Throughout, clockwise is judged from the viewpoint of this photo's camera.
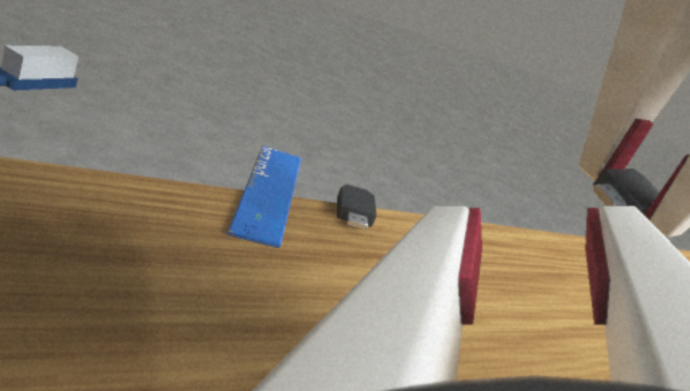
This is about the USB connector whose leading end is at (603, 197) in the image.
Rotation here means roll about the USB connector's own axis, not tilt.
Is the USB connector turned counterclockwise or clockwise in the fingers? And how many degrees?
clockwise, 10°
